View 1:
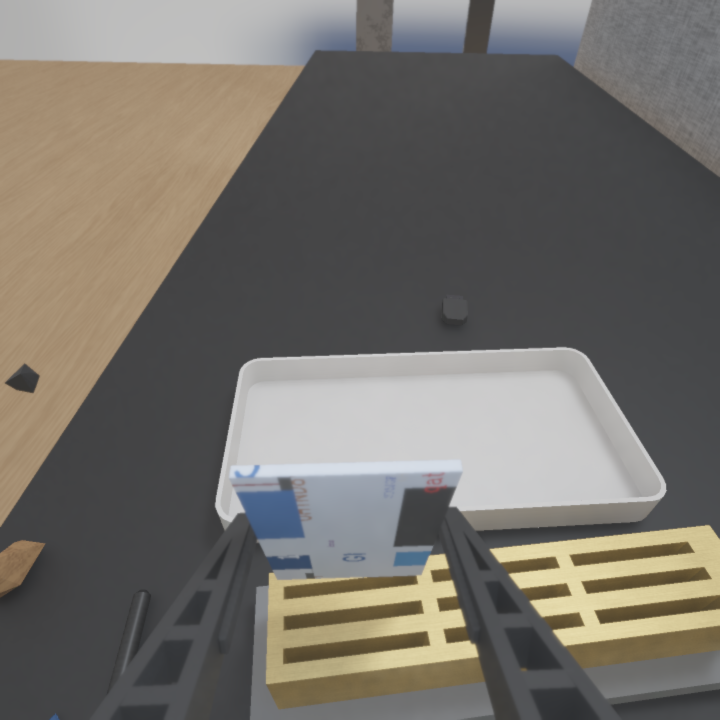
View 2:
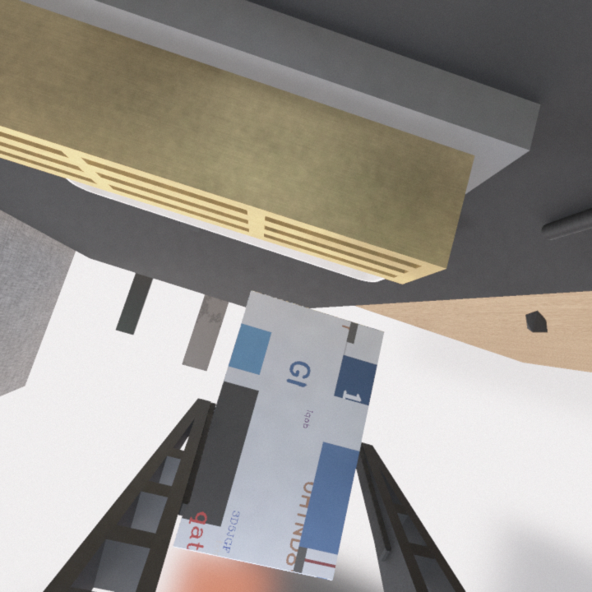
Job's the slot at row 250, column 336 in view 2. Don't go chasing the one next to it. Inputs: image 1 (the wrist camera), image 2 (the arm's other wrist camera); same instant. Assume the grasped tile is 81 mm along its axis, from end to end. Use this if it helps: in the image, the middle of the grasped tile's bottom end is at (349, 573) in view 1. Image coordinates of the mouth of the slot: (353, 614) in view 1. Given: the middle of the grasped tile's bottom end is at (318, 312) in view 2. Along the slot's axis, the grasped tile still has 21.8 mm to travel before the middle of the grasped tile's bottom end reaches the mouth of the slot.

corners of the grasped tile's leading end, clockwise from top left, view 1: (278, 571), (420, 566), (421, 575), (277, 580)
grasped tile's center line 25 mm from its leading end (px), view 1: (349, 550)
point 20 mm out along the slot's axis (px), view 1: (353, 593)
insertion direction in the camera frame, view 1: [-0.01, 0.73, 0.68]
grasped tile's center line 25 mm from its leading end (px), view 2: (300, 381)
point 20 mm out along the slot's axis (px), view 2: (320, 305)
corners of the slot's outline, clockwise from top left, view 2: (264, 225), (409, 271), (404, 273), (264, 229)
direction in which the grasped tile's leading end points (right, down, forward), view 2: [0.26, -0.93, 0.25]
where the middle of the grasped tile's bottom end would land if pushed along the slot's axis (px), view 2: (335, 254)
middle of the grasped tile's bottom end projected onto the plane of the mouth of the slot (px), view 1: (350, 597)
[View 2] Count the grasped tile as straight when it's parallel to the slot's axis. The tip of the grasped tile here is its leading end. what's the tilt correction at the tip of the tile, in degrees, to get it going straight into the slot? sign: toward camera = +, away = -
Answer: +8°
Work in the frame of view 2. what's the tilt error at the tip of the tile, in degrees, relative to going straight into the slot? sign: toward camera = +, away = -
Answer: -8°
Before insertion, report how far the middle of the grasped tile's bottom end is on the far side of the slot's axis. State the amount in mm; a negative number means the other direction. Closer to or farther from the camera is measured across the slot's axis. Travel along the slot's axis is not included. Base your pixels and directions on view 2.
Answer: 6.2
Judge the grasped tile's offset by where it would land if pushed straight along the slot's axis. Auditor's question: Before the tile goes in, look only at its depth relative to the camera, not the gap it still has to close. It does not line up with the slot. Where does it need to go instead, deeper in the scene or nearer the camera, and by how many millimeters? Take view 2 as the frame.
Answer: Nearer the camera, 6.2 mm
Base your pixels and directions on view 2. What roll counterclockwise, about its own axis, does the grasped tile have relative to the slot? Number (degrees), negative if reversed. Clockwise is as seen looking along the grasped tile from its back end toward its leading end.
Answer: -4
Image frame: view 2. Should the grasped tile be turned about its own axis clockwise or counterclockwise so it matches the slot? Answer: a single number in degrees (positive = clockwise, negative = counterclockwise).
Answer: -4
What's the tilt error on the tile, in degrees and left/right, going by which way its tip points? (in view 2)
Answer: 2° left
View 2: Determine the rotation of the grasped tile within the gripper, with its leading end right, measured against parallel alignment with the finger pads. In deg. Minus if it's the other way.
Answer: 0
